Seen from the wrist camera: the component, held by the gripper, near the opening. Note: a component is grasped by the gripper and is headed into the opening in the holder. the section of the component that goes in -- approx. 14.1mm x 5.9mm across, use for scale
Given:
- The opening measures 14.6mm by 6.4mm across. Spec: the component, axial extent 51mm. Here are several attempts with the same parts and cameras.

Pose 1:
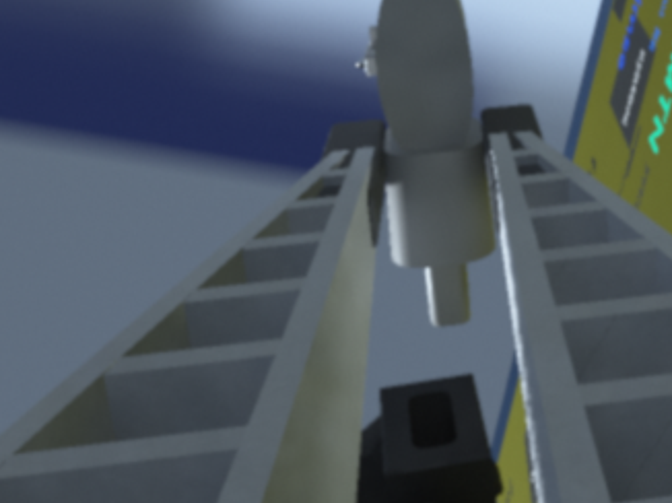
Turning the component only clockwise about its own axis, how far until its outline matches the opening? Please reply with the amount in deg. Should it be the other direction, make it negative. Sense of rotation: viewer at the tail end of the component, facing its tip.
-4.6

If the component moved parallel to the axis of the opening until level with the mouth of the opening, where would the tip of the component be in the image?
(458, 376)

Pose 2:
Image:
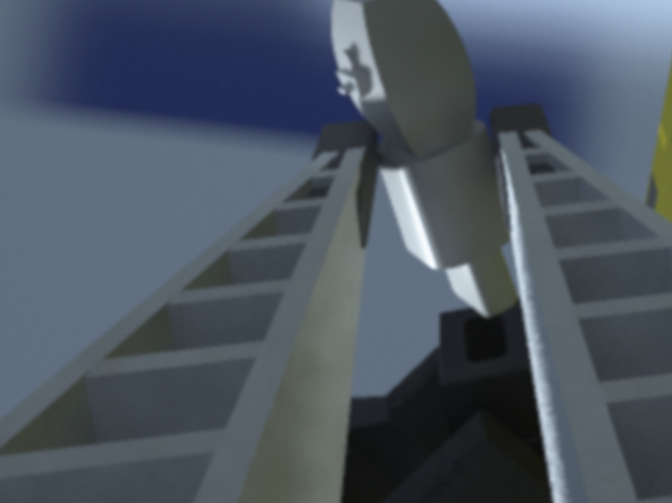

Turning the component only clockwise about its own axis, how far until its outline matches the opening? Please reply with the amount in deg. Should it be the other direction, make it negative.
23.3

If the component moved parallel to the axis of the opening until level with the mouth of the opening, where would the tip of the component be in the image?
(494, 340)

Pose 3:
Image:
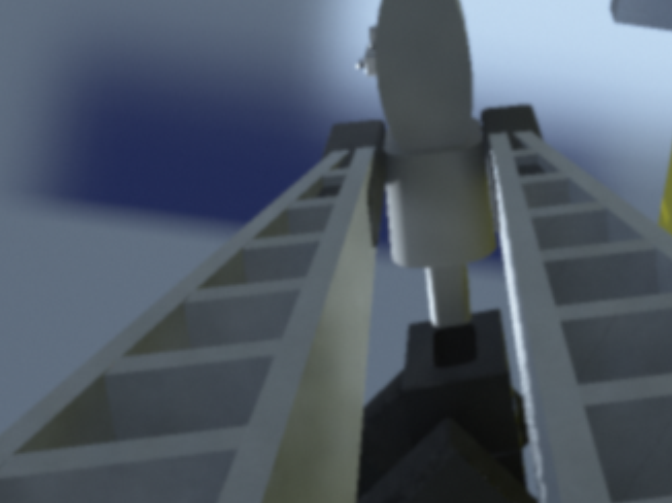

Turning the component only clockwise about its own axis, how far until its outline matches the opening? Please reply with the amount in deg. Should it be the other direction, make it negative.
0.0

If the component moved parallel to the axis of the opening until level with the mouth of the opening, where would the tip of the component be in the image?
(454, 324)

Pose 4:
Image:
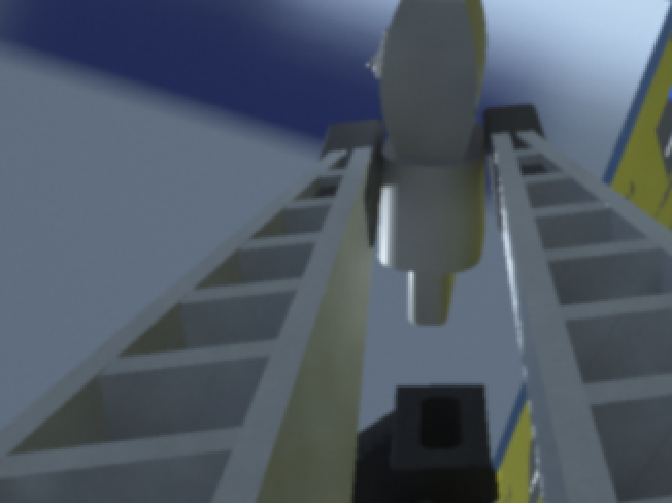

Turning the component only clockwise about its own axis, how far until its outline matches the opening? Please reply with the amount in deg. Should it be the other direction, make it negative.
-6.8

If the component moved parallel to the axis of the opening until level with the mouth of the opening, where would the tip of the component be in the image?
(430, 406)

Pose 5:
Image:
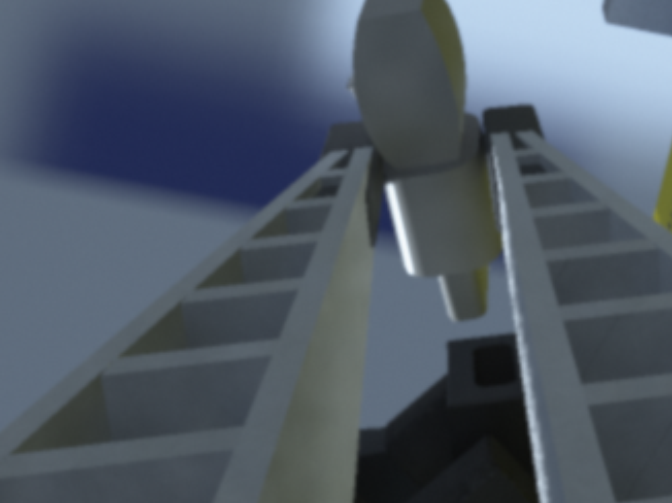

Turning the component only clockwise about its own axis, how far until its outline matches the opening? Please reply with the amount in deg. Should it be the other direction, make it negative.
-6.5

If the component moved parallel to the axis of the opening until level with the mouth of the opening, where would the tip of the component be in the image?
(476, 354)

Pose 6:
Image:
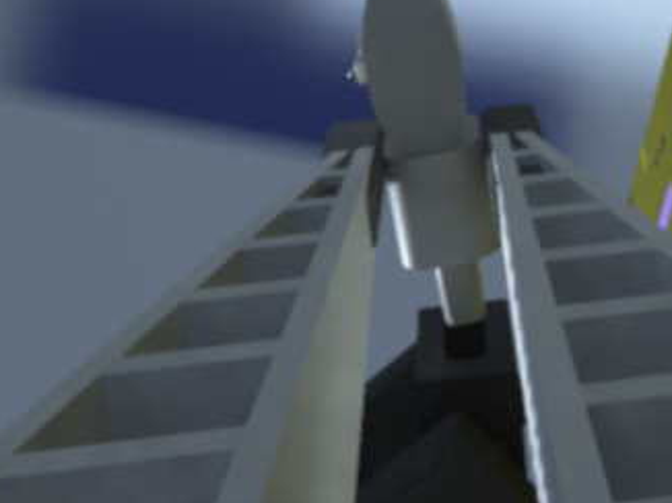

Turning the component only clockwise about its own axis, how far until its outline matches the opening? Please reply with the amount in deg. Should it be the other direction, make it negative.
0.0

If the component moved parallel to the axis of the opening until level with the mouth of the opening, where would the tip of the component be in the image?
(468, 328)
